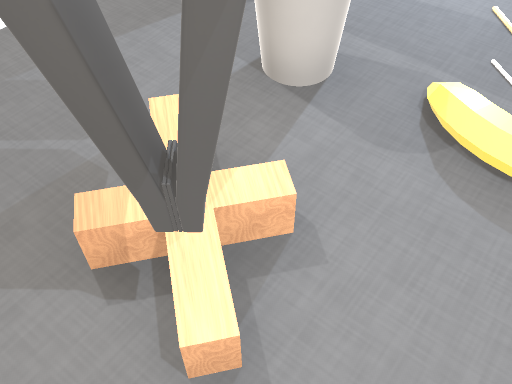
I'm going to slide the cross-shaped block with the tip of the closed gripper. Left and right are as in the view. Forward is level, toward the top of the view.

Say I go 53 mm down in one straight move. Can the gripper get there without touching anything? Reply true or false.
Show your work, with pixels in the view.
Path of the gripper's tip: (181, 210) to (197, 296)
Height above the table: 104 mm to 51 mm
Nothing is in the way.
Answer: true
